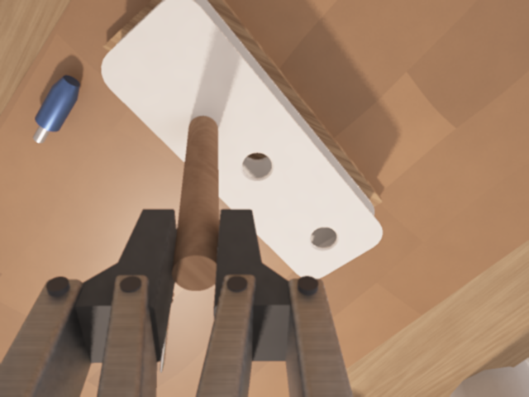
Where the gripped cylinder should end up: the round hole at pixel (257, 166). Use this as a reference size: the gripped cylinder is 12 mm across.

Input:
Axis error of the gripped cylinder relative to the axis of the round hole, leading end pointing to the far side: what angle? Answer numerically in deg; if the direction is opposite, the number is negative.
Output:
-1
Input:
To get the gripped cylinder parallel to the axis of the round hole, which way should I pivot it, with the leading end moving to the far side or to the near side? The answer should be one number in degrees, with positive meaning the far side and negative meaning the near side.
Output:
1
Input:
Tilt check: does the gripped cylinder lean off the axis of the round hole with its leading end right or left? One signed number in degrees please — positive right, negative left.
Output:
-4
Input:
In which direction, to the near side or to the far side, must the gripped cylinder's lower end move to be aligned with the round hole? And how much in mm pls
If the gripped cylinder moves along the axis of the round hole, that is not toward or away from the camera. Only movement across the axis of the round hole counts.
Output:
Far side, 15.3 mm
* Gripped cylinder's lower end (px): [203, 129]
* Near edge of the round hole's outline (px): [258, 153]
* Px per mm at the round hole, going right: 2.4
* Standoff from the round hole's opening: 1.5 mm
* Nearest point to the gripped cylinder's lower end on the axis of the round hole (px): [257, 168]
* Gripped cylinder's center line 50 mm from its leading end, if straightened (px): [189, 195]
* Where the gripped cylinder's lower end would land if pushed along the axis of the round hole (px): [203, 127]
